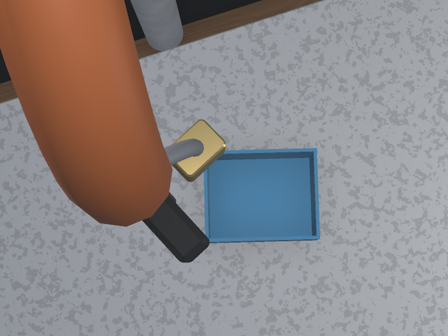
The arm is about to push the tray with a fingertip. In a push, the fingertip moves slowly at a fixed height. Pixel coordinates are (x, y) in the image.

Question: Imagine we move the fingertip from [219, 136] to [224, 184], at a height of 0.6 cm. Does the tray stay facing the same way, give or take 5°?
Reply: No
